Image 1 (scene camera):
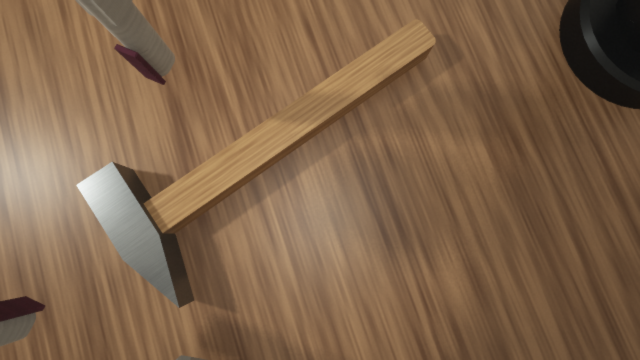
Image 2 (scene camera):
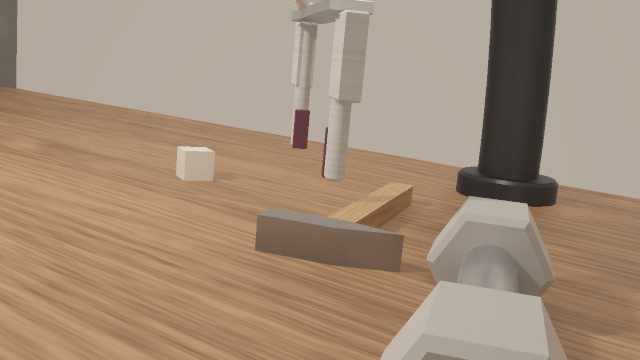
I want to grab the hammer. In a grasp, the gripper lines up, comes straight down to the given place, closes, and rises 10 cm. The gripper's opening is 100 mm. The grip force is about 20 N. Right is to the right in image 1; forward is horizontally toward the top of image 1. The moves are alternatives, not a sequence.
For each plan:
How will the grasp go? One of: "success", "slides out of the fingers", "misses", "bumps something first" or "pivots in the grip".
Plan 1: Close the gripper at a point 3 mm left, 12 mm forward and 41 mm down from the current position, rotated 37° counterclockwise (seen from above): bumps something first
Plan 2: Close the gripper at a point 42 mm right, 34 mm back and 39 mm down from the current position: bumps something first
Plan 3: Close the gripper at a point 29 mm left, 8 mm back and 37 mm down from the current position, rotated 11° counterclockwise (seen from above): slides out of the fingers
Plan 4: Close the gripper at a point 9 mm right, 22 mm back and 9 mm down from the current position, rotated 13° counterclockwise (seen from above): misses
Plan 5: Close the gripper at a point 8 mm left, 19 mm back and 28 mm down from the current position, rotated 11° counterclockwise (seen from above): misses
